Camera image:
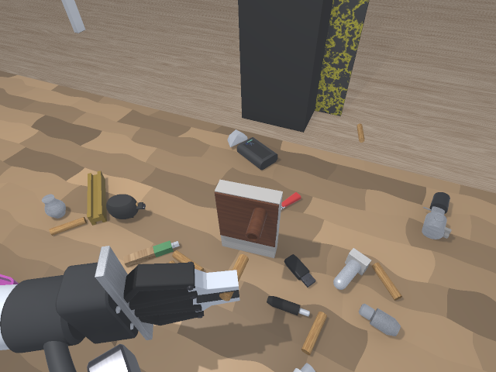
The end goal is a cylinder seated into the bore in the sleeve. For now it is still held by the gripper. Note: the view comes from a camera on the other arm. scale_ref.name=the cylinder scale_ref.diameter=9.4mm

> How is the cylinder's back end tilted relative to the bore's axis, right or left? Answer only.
Left
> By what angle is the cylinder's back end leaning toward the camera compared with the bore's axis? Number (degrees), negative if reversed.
8
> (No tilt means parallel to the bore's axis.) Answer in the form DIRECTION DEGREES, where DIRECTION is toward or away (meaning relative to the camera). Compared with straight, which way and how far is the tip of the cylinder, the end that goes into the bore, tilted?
away 8
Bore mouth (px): (252, 237)
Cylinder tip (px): (243, 257)
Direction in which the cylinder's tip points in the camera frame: [0.35, -0.57, 0.74]
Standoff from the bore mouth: 2.26 cm
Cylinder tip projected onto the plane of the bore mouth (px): (250, 237)
